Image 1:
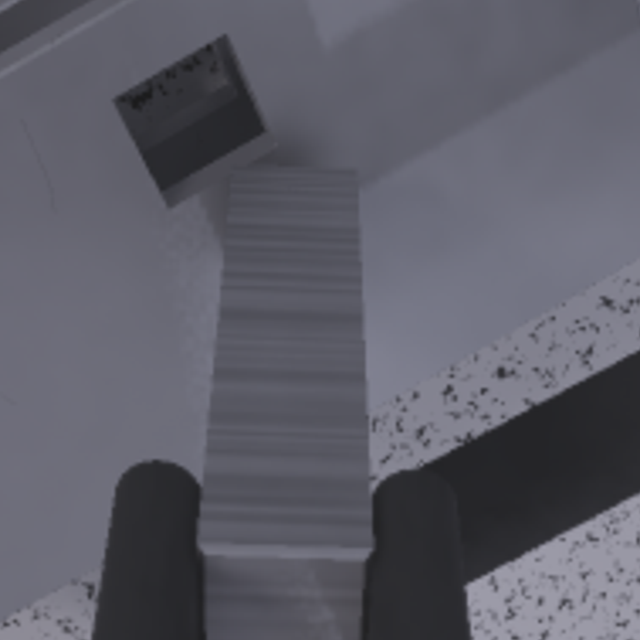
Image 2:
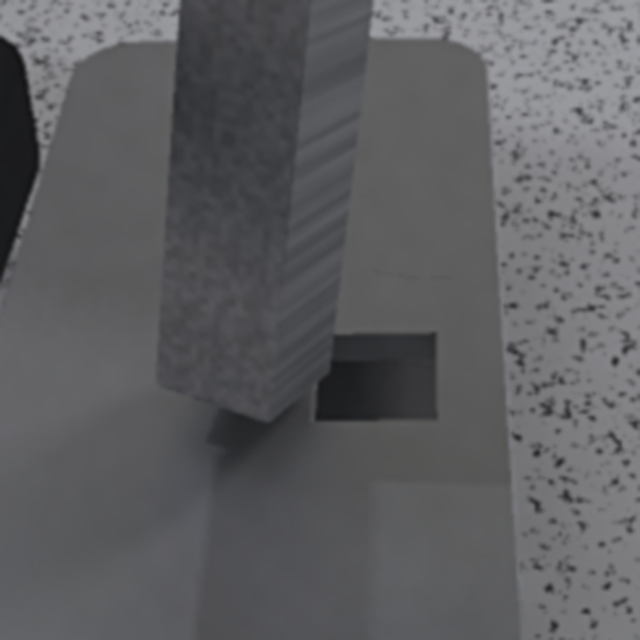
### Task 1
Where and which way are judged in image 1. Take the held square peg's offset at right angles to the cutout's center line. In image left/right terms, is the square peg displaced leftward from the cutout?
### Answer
No
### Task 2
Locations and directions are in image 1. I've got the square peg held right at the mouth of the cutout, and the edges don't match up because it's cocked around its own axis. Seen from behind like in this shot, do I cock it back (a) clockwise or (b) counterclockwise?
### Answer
b
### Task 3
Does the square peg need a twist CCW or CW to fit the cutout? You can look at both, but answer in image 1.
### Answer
It needs a 25° twist CCW.
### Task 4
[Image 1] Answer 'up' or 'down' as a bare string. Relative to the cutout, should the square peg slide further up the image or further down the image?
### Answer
up
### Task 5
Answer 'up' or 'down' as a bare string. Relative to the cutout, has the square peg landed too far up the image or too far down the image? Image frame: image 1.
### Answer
down
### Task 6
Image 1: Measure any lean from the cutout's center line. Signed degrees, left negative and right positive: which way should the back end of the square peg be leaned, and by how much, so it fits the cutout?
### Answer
+19°
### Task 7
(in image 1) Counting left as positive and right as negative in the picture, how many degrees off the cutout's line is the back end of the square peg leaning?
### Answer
19°
